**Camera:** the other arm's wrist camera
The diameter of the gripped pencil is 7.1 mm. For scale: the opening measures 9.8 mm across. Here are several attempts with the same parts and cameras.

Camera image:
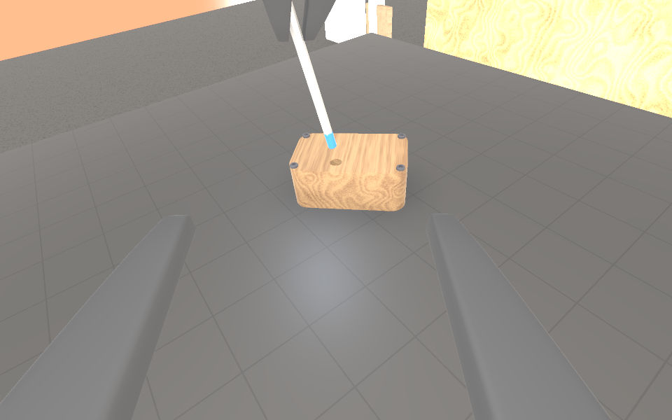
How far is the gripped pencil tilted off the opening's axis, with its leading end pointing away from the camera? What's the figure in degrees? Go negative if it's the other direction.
-2
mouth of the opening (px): (335, 162)
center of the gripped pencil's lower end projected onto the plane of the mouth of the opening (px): (333, 157)

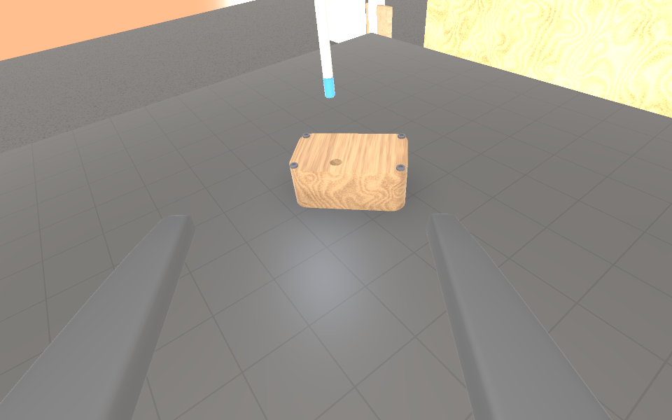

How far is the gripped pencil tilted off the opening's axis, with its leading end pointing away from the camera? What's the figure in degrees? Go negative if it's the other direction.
-3
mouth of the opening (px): (335, 162)
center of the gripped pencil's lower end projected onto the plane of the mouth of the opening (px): (336, 163)
